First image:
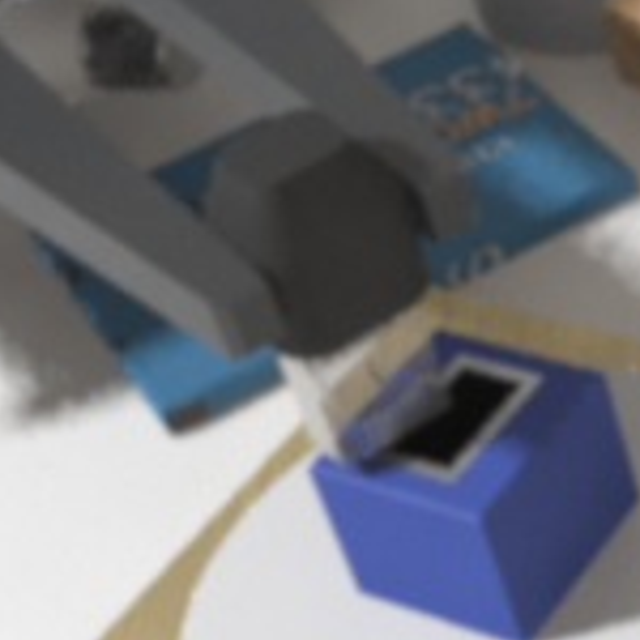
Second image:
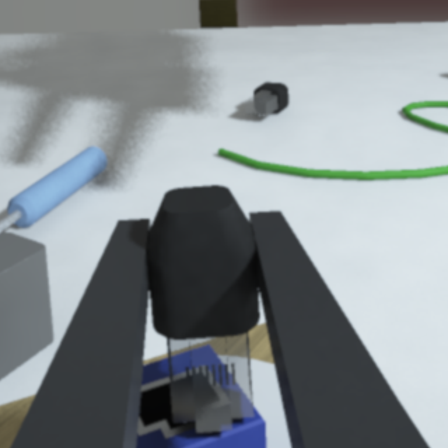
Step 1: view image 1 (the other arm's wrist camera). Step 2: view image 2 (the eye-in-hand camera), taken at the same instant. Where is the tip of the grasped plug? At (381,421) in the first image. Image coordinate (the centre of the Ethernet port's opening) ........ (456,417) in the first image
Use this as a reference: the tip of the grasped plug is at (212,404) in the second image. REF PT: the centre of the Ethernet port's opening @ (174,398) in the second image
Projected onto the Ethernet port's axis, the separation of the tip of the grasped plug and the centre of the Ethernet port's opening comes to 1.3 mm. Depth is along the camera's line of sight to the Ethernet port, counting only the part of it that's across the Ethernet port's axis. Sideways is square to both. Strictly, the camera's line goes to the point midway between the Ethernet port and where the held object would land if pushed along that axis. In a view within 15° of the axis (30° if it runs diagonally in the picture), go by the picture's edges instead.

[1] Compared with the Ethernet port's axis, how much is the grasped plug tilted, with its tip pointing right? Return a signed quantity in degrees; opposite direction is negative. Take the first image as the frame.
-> -1

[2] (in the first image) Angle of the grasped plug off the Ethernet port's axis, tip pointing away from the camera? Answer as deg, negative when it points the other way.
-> 0

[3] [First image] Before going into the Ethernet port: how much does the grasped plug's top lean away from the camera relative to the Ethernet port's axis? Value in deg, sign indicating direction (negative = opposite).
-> 0

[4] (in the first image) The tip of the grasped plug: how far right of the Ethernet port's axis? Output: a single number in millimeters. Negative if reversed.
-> -6.6

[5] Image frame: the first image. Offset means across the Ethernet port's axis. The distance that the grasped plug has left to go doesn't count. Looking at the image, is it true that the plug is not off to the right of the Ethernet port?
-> Yes

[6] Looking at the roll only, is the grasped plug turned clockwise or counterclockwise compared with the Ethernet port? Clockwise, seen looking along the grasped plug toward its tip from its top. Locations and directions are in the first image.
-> clockwise

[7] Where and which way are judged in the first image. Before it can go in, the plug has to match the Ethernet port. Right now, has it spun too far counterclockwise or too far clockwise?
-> clockwise
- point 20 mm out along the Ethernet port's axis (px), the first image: (399,254)
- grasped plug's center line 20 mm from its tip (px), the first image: (321,256)
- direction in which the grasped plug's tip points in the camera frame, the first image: [0.12, 0.77, 0.62]
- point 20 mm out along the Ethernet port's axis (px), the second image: (166,276)
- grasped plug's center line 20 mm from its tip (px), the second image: (203,278)
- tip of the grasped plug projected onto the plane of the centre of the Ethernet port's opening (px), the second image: (213,412)
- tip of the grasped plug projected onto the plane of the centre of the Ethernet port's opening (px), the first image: (385,432)
